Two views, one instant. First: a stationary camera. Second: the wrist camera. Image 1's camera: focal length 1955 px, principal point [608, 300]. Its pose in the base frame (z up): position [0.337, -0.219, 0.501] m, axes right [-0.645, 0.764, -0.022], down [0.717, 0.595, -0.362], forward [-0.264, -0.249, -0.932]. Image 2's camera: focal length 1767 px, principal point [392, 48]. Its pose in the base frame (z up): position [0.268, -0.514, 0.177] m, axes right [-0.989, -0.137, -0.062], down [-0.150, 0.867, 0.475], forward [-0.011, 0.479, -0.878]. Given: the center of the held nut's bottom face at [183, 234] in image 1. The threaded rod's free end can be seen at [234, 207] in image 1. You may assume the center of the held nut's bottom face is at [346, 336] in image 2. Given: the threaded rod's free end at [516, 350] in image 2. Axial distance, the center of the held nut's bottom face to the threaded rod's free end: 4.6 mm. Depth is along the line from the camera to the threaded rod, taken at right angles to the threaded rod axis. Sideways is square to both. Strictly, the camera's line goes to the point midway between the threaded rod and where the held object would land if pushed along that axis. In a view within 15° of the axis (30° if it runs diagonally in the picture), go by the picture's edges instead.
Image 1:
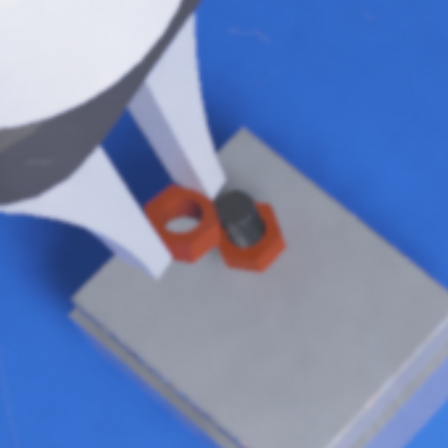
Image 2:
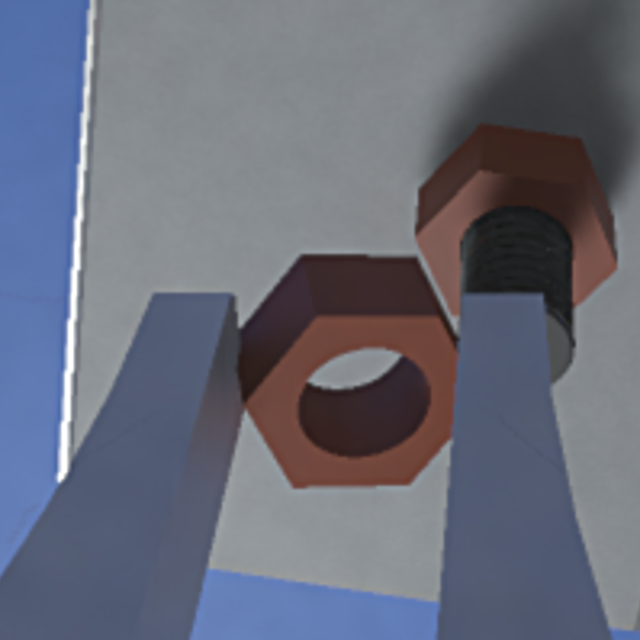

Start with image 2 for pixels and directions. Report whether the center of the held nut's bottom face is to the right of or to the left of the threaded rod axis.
left
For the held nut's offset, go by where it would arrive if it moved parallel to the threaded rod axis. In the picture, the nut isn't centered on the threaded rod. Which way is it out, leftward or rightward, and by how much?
Leftward, 13.9 mm
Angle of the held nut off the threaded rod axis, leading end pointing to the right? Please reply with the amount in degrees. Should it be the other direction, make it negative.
-14.3
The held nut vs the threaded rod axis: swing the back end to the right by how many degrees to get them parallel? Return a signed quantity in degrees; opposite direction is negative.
-14.3
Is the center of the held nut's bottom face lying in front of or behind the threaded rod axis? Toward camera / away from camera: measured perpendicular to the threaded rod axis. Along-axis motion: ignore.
in front
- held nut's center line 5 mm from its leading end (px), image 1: [182, 222]
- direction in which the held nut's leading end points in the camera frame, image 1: [-0.10, 0.55, 0.83]
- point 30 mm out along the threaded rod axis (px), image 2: [516, 627]
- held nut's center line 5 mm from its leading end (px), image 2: [356, 375]
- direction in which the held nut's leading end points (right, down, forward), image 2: [-0.19, -0.46, 0.87]
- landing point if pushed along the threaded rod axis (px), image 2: [350, 302]
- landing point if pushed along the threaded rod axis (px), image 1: [188, 242]
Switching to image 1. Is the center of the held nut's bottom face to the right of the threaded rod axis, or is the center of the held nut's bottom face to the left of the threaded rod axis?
left
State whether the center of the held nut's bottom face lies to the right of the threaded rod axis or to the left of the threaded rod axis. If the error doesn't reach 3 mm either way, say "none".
left
